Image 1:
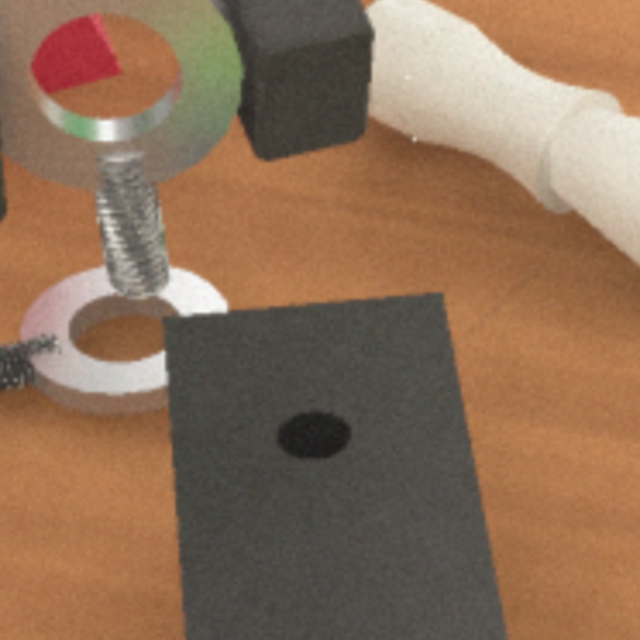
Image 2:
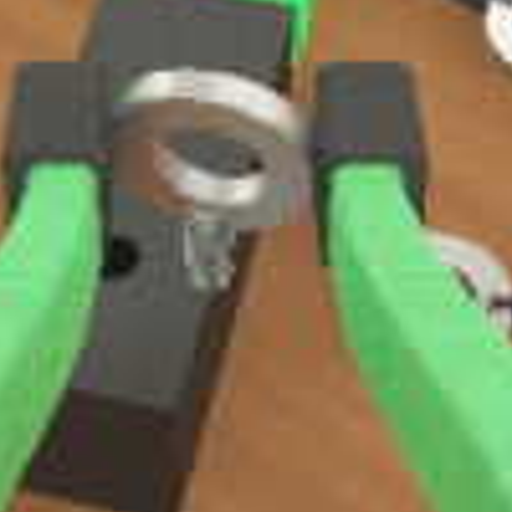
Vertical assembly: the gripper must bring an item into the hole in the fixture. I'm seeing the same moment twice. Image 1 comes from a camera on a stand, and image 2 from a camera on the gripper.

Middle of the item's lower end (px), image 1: (140, 282)
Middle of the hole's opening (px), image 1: (314, 435)
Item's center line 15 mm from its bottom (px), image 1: (114, 124)
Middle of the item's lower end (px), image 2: (208, 271)
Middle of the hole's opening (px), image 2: (113, 256)
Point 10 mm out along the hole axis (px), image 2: (110, 202)
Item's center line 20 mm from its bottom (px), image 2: (213, 154)
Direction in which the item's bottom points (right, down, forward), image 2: [-0.02, 0.59, 0.80]
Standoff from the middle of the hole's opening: 11.7 mm
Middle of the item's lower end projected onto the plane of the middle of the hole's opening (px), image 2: (207, 332)
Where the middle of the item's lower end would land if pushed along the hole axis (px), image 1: (154, 394)
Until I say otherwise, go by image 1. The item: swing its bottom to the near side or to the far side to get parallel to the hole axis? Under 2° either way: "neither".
neither
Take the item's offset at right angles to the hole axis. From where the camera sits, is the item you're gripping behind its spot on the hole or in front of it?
Behind
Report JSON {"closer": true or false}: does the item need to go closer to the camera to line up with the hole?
{"closer": true}
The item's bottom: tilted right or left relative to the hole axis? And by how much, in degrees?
1° right
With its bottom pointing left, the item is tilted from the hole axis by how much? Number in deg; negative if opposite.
-1
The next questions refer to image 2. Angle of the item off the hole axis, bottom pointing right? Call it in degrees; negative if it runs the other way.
-1
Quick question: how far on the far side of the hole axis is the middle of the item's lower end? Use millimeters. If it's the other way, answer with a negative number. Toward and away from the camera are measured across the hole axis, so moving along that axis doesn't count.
-10.4
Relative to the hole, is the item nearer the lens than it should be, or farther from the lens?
Nearer
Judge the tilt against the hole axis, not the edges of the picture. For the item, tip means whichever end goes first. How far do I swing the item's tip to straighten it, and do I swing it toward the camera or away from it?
2°, toward the camera
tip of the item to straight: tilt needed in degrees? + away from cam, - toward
-2°
